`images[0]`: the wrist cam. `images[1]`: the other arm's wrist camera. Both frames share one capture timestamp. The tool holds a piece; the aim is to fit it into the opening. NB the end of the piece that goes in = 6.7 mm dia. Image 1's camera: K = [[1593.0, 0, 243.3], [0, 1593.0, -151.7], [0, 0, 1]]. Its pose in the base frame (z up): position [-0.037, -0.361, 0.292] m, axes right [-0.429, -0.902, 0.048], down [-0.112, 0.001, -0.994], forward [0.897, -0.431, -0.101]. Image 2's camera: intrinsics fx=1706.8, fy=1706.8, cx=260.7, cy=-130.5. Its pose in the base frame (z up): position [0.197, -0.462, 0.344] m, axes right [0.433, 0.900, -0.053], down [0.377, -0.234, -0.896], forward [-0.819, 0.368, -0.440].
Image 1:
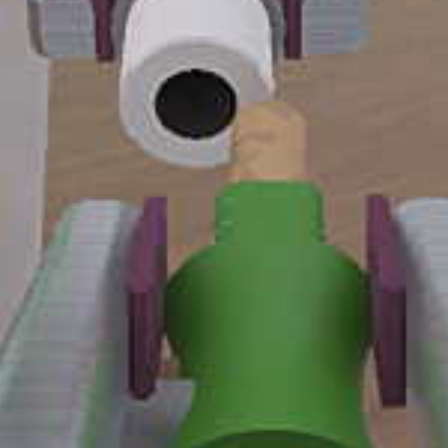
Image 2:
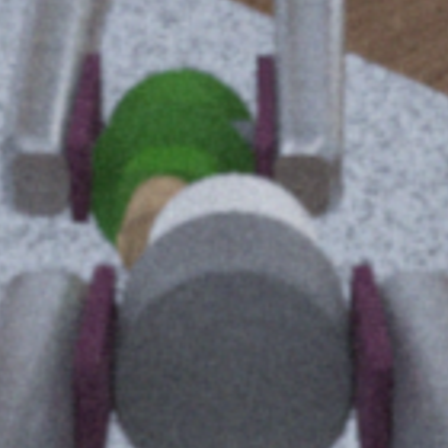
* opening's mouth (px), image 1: x=195, y=104
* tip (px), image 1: x=268, y=127
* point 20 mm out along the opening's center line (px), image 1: x=191, y=243
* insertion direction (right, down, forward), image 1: [-0.01, -0.41, 0.91]
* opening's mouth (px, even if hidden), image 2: x=233, y=256
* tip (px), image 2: x=156, y=248
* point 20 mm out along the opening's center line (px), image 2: x=234, y=179
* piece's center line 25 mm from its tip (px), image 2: x=173, y=179
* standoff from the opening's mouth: 3.2 mm
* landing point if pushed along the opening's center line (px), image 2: x=154, y=261
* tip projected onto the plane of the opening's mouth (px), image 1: x=267, y=107
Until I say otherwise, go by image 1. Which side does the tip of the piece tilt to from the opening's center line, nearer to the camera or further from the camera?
nearer
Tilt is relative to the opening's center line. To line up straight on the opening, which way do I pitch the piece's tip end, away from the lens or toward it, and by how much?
Away from the lens, 5.0°
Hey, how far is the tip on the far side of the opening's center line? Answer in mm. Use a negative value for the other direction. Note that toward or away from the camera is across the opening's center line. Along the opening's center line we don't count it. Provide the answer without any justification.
+0.4
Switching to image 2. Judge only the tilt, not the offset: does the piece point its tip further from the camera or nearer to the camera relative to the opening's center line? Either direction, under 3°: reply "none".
nearer
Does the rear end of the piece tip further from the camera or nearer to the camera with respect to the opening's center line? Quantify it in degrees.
further, 4.9°
